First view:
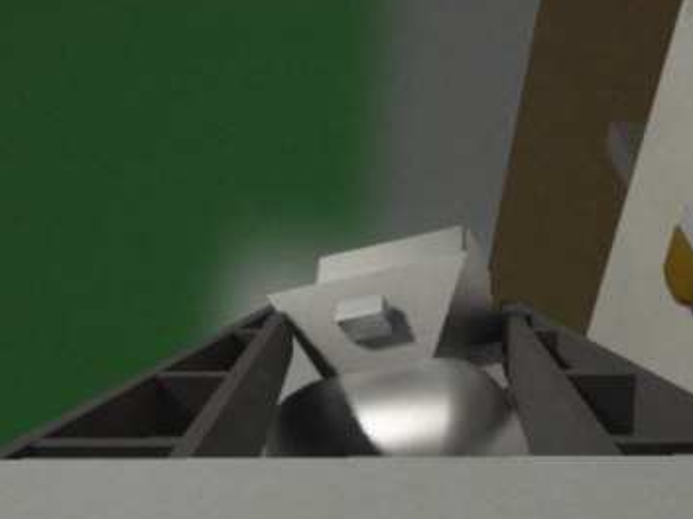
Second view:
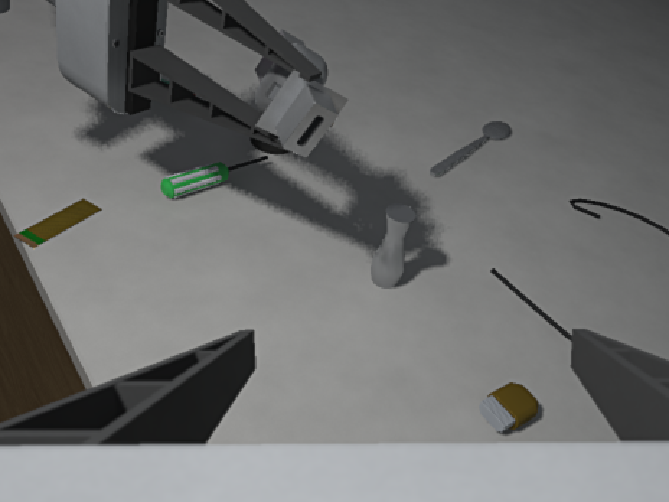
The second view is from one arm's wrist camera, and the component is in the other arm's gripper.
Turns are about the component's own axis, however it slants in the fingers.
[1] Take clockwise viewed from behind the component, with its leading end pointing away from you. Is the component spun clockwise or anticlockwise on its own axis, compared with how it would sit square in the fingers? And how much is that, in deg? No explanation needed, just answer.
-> anticlockwise, 21.2°
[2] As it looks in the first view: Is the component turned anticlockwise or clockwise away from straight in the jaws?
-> anticlockwise
